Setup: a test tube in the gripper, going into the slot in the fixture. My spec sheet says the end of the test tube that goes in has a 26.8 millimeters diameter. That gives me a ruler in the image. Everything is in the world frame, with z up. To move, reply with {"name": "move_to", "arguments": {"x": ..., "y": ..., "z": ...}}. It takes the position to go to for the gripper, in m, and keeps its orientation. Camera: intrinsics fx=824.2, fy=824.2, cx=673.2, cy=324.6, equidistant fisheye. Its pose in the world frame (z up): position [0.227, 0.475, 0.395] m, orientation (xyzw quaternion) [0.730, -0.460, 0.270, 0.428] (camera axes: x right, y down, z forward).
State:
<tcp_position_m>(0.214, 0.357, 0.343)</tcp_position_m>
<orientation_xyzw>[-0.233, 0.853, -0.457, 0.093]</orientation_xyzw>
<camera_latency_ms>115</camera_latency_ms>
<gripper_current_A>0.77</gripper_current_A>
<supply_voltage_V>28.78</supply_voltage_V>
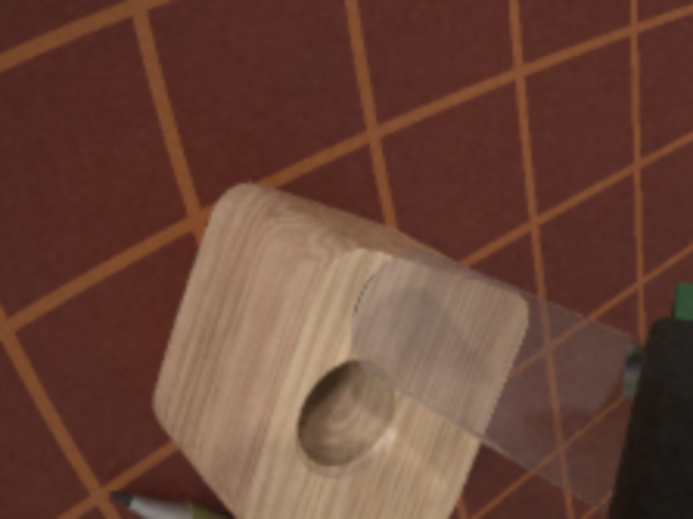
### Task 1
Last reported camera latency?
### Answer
115 ms
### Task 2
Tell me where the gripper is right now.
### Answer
(0.214, 0.357, 0.343)
